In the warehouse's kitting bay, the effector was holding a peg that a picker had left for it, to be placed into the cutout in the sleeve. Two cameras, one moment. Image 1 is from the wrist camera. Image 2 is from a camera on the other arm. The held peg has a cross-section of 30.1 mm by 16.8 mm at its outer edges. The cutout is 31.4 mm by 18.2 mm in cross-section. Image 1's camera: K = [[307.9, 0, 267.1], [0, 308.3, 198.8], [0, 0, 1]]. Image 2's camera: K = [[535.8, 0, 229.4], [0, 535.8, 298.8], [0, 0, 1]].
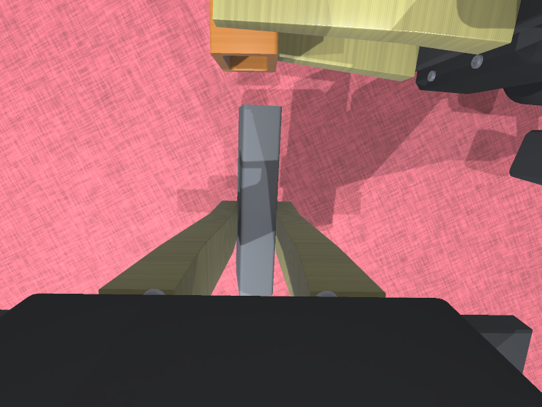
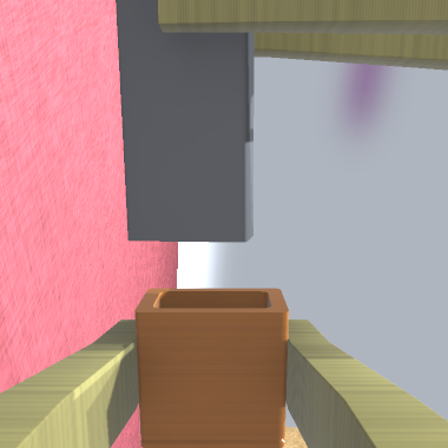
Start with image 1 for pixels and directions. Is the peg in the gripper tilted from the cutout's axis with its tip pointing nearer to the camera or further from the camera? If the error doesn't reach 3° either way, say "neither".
neither
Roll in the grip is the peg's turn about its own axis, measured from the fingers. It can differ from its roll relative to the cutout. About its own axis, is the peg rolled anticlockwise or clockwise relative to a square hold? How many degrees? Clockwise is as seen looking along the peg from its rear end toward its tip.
clockwise, 9°
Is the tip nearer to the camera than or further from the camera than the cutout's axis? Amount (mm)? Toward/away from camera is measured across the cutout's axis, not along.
further, 4.7 mm
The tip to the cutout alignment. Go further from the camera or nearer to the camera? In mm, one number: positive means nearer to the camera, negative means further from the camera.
4.7
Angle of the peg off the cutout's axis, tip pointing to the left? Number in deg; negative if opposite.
-1
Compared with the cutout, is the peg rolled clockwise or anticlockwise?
clockwise
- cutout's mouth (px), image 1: [247, 64]
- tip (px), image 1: [258, 107]
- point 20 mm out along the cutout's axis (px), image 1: [247, 110]
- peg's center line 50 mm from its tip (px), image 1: [255, 209]
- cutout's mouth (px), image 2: [213, 299]
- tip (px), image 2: [192, 237]
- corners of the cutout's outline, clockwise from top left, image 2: [160, 291], [267, 291], [272, 308], [151, 308]
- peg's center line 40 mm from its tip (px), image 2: [188, 72]
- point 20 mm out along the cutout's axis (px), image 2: [212, 227]
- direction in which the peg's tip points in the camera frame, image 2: [0.01, 0.97, 0.23]
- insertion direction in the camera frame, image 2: [0.00, 0.97, 0.25]
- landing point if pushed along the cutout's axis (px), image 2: [194, 304]
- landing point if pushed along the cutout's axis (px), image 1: [259, 66]
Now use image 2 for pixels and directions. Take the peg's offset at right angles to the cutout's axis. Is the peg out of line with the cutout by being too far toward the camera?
Yes
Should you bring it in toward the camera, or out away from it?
Out away from it
